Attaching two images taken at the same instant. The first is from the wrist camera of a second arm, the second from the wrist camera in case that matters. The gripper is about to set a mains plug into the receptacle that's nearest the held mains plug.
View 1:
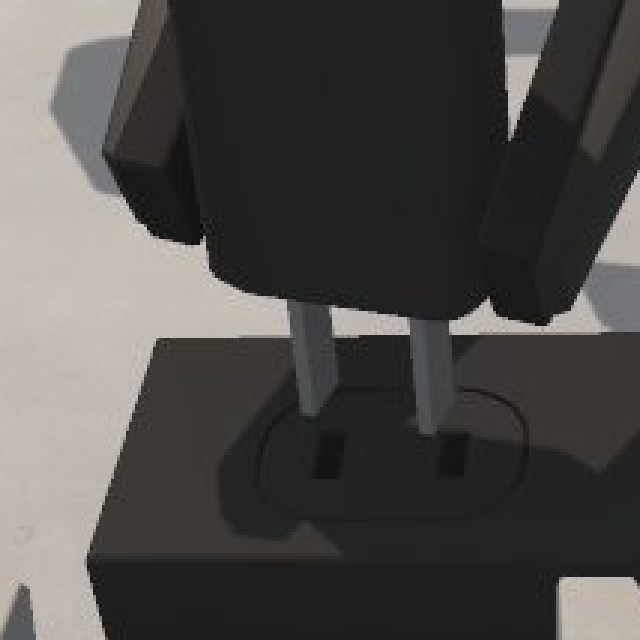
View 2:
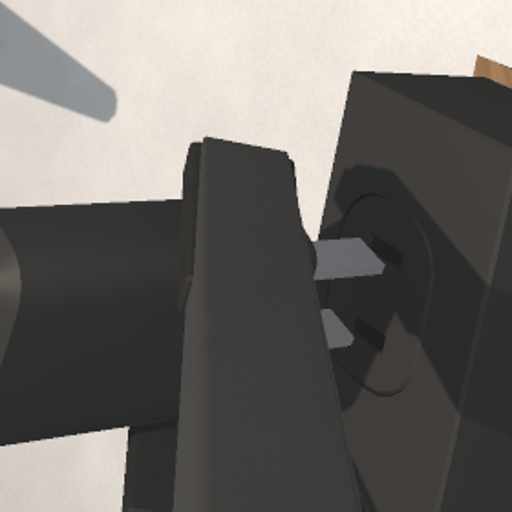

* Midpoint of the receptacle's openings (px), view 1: (392, 453)
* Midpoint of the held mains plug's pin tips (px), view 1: (378, 409)
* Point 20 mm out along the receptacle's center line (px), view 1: (370, 288)
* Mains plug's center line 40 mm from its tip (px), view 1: (338, 37)
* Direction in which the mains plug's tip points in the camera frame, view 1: [0.05, 0.74, 0.67]
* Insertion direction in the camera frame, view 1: [0.07, 0.71, 0.70]
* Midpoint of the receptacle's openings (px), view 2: (376, 293)
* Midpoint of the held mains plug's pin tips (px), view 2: (357, 291)
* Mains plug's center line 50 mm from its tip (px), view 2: (44, 323)
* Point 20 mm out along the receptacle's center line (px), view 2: (262, 299)
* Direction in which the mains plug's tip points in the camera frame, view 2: [0.83, 0.05, 0.55]
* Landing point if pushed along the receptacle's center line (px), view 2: (382, 290)
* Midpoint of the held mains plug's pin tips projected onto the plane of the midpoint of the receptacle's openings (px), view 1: (383, 445)

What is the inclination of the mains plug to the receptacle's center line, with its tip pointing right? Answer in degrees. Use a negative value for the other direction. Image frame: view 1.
-1.5

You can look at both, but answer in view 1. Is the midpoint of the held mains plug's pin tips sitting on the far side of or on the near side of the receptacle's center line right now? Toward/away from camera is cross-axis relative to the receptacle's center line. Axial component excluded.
Far side

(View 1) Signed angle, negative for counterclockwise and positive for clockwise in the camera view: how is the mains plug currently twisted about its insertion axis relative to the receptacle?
14.6°

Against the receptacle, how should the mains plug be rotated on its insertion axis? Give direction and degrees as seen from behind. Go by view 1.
Anticlockwise 14.6°

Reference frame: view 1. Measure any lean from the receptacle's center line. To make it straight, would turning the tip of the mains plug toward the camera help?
No

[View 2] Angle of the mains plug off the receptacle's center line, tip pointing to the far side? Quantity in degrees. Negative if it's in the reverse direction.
1.9

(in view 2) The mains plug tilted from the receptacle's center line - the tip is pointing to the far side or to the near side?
Far side
